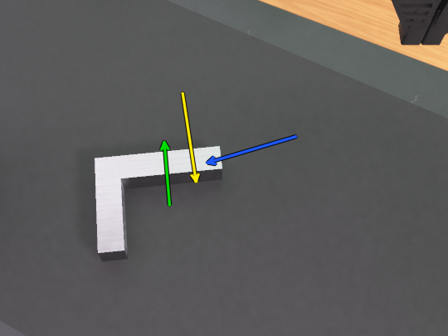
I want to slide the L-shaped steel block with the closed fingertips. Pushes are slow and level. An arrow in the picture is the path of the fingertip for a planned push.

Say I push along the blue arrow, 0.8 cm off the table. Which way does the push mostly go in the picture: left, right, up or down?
left

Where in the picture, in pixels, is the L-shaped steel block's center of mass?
[141, 187]

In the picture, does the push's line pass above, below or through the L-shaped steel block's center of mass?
Through it

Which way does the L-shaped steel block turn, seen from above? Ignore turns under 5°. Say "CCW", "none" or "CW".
none
